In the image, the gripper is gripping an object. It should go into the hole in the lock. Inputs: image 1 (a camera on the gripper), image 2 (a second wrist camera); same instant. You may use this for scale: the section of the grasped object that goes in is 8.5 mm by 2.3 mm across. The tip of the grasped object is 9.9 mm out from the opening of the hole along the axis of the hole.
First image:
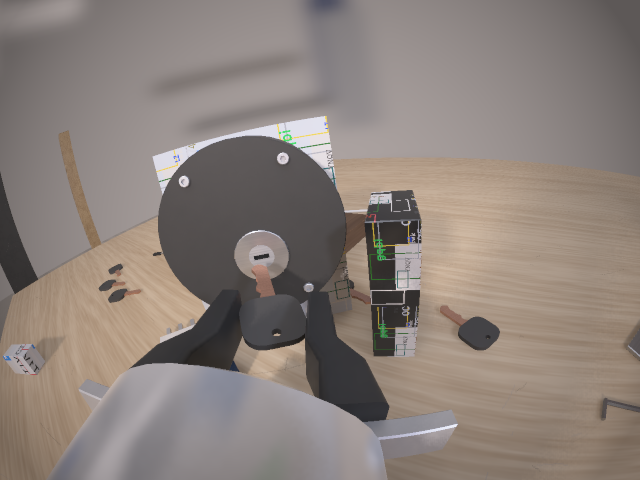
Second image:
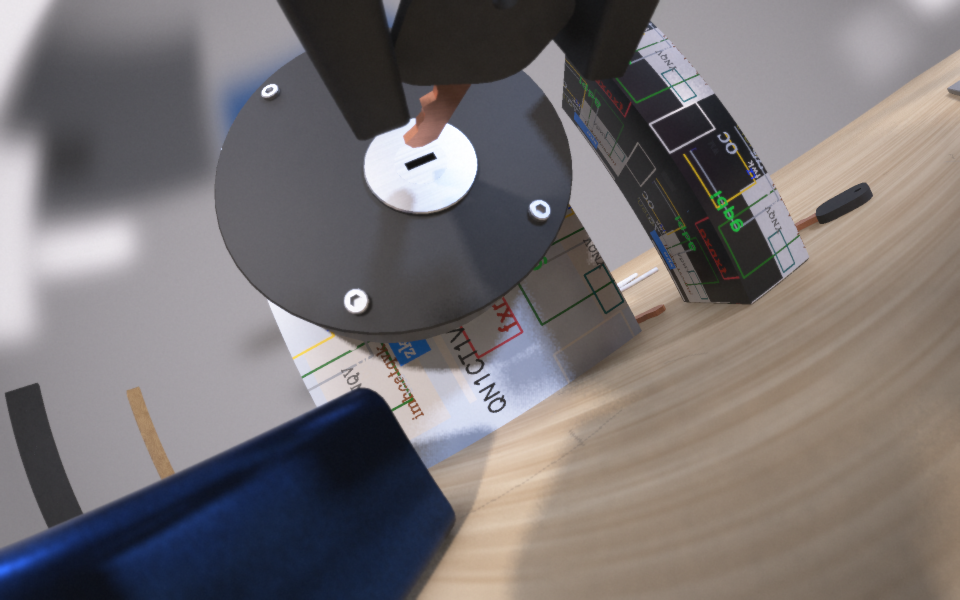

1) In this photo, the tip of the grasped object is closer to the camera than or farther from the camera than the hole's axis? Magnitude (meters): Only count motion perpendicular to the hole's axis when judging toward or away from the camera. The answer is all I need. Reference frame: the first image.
Farther, 0.0009 m
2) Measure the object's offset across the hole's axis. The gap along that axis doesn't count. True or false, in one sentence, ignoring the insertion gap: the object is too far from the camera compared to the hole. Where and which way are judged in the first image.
True, it is too far from the camera.
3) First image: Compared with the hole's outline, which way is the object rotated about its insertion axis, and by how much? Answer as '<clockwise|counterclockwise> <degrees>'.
clockwise 9
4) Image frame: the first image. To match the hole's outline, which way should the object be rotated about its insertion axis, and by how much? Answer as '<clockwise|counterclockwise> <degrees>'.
counterclockwise 9
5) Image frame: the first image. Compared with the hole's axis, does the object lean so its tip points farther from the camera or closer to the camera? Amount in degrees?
Closer, 6°
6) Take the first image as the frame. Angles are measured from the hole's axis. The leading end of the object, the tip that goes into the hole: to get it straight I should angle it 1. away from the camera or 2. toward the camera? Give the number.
1
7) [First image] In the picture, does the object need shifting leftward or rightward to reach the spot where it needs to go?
It needs shifting rightward.
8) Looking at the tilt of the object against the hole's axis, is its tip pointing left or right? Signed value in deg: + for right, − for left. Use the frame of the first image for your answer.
-13
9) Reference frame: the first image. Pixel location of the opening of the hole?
[261, 256]
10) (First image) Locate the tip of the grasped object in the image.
[258, 266]
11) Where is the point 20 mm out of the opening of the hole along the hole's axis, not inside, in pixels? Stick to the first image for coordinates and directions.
[259, 274]
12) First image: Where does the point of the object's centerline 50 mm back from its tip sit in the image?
[278, 339]
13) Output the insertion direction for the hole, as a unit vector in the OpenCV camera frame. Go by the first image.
[-0.13, -0.37, 0.92]
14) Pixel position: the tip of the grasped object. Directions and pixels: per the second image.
[416, 143]
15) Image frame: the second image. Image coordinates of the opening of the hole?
[420, 161]
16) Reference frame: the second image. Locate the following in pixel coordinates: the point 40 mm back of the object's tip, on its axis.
[480, 27]
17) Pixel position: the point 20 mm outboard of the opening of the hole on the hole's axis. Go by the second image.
[423, 115]
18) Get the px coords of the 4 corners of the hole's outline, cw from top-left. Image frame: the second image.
[404, 163], [433, 151], [437, 158], [408, 171]
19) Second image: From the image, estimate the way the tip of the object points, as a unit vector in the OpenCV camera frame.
[-0.39, 0.11, 0.92]
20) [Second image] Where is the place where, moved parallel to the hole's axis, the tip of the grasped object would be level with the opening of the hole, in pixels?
[416, 164]
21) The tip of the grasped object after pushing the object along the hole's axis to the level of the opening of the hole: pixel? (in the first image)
[259, 257]
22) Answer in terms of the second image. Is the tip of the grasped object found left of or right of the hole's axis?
Left
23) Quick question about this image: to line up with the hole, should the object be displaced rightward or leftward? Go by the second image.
It should be displaced rightward.
